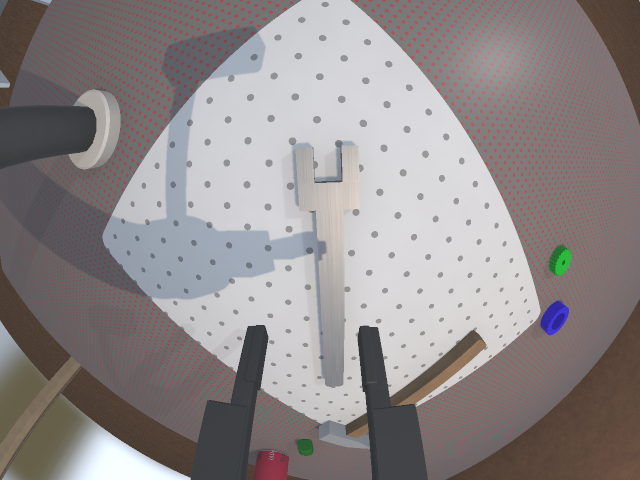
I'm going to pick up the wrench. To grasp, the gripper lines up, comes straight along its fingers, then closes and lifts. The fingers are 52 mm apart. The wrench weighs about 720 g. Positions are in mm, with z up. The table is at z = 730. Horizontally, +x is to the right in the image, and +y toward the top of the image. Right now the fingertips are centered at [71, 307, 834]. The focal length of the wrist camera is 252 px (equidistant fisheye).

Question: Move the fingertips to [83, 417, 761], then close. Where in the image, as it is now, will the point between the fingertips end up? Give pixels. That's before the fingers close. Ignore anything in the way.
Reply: [332, 133]

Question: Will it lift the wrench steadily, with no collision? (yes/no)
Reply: no
